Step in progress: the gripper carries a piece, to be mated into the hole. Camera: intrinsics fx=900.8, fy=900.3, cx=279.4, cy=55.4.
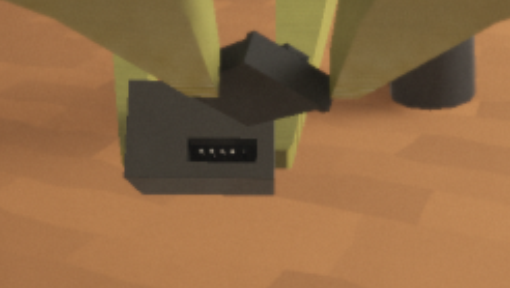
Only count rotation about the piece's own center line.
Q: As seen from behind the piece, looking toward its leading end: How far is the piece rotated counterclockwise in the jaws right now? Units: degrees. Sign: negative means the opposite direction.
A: -19.6
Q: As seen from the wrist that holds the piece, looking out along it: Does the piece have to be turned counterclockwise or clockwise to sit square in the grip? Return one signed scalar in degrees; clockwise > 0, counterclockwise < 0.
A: -19.6
